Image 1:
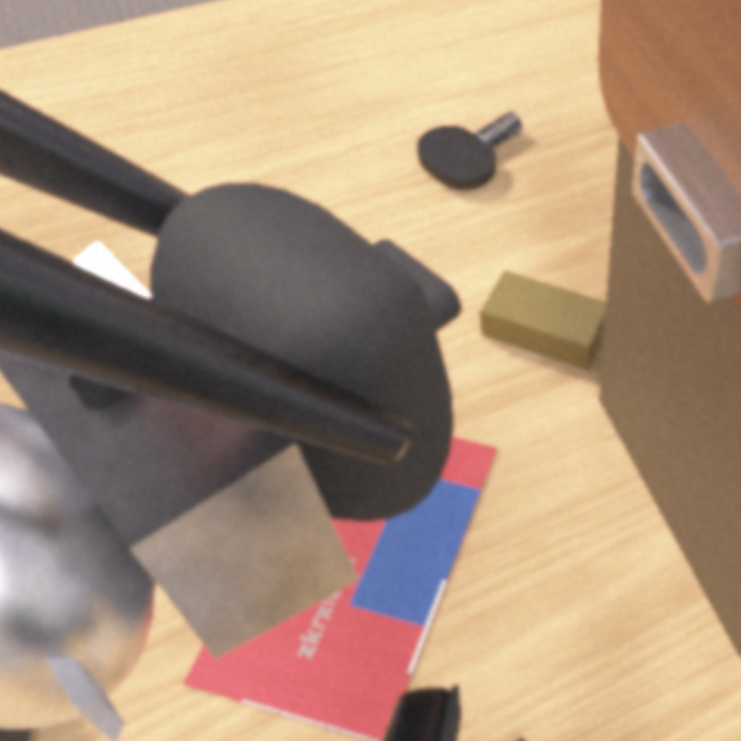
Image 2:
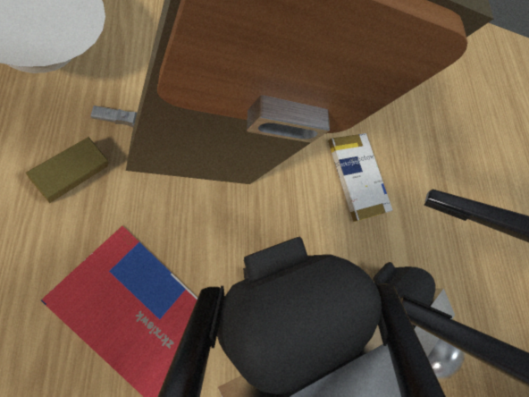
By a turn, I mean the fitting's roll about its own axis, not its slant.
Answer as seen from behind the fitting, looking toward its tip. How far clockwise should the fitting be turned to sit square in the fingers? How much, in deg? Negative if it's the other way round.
-21
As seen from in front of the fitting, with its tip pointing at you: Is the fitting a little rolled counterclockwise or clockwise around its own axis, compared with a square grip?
counterclockwise
